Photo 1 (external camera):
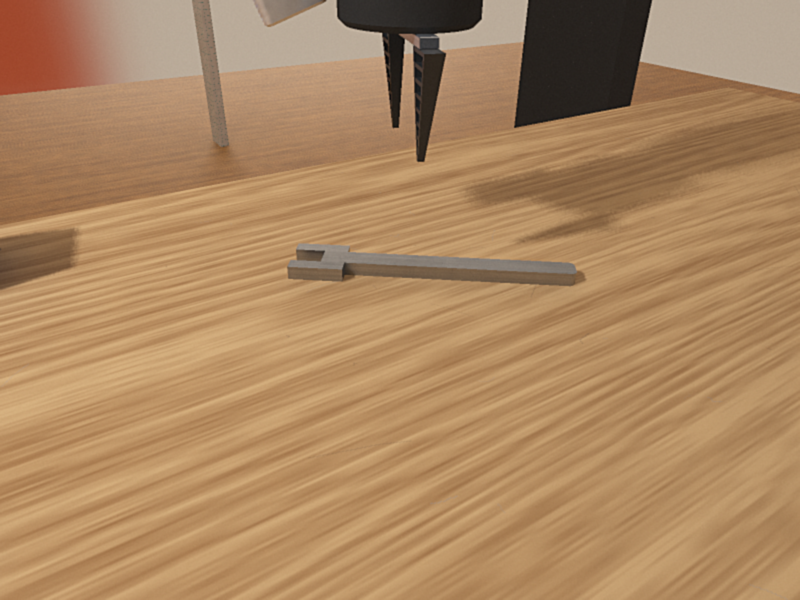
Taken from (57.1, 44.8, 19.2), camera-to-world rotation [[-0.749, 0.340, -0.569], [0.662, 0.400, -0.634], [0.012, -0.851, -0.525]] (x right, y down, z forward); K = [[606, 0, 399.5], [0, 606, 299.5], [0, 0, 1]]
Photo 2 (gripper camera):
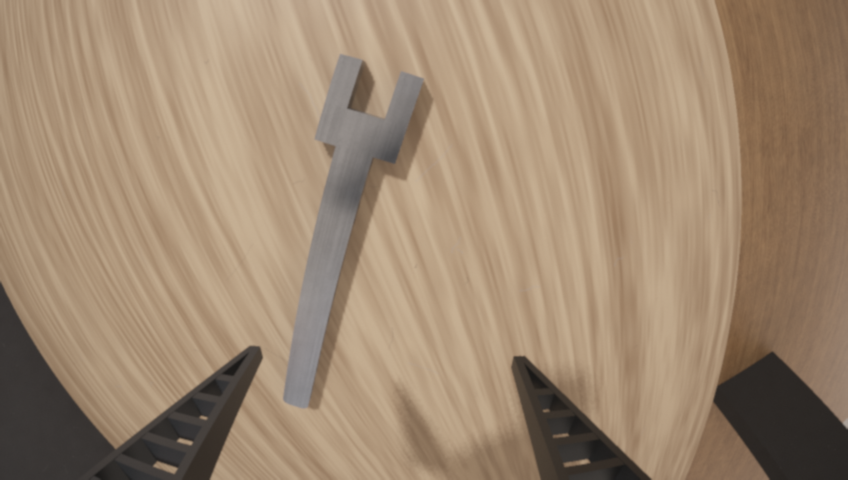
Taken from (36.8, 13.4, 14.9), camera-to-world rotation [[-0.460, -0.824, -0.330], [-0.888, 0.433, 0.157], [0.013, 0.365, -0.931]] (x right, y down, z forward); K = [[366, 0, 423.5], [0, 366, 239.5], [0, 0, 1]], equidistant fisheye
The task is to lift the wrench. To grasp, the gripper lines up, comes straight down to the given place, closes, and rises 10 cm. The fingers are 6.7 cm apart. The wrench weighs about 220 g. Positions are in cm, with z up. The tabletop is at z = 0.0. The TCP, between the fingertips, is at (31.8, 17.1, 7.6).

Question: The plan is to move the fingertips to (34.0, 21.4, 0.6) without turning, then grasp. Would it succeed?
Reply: Yes
